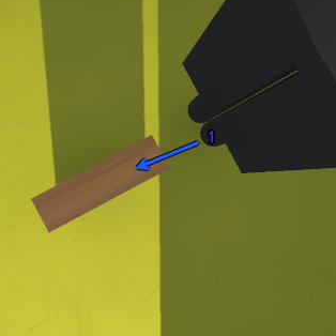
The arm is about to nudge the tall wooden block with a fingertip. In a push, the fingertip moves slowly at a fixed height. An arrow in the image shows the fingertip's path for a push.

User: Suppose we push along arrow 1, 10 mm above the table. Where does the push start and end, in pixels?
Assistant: From (197, 143) to (138, 167)

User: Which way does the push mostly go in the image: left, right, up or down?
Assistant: left

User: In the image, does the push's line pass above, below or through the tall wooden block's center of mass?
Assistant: Through it

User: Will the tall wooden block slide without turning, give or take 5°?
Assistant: Yes
